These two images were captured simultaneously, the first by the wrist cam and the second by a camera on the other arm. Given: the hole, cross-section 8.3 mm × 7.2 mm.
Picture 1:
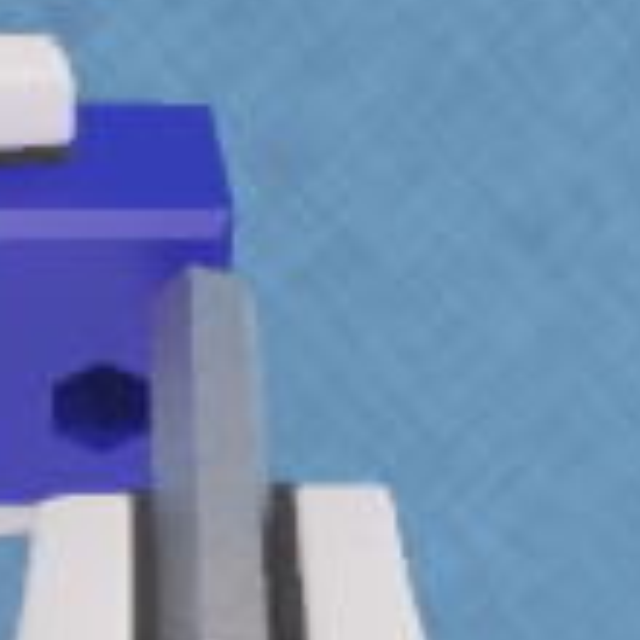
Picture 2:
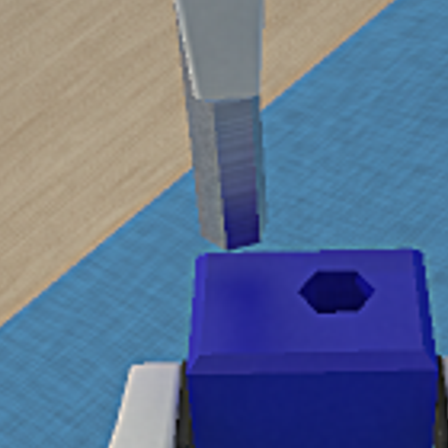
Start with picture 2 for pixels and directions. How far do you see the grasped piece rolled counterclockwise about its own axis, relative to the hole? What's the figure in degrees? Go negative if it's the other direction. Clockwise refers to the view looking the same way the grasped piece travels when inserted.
19
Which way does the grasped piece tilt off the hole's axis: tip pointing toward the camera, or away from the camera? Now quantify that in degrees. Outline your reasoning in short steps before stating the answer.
If it were straight, the grasped piece would be seen about 55° from end-on
It's seen about 50° from end-on
Its back end leans 55 - 50 = 5° toward the camera, so its tip points away from the camera
Final answer: away, 5°
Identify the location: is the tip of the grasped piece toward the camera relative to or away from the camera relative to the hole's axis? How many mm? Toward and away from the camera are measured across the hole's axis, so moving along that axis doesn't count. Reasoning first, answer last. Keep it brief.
Picture 2: tip at [234, 231], hole at [336, 291]
Picture 1: tip at [204, 307], hole at [102, 408]
Let g be the gap along the axis, d the offset away from picture 2's camera, and s the offset to the right in picture 2
s ≈ -10.5 mm
In picture 2 it looks 6.4 mm out along the axis: 0.79 g + 0.61 d + 0.03 s = 6.4
In picture 1 it looks 7.7 mm across the axis (right is positive): 0.99 d - 0.12 s = 7.7
Solving: g = 3.5 mm, d = 6.5 mm
Final answer: away, 6.5 mm
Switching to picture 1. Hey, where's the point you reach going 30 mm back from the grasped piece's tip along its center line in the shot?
[216, 594]
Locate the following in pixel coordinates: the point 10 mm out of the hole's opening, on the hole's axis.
[114, 495]
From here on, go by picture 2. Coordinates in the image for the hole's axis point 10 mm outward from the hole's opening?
[336, 211]
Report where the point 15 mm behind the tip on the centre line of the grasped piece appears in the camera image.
[224, 112]
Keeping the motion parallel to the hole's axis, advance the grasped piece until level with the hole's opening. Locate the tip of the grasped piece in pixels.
[236, 257]
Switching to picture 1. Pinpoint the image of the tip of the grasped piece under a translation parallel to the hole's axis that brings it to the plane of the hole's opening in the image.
[199, 279]
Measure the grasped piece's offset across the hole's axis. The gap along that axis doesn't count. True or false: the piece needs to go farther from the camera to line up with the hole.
True
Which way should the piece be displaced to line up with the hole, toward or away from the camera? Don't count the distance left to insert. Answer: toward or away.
away
